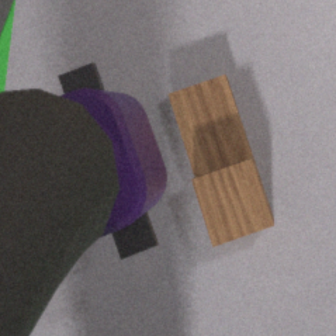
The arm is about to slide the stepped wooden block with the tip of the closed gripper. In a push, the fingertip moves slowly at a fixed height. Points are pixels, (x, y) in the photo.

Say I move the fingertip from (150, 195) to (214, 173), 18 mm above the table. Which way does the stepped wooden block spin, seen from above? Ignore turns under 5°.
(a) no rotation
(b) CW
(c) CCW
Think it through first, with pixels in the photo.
In the photo, it goes mostly right.
The center of mass is at (224, 169).
The push's line passes through the center of mass.
Pushing right, through the center of mass, slides it with almost no turn.
Answer: a
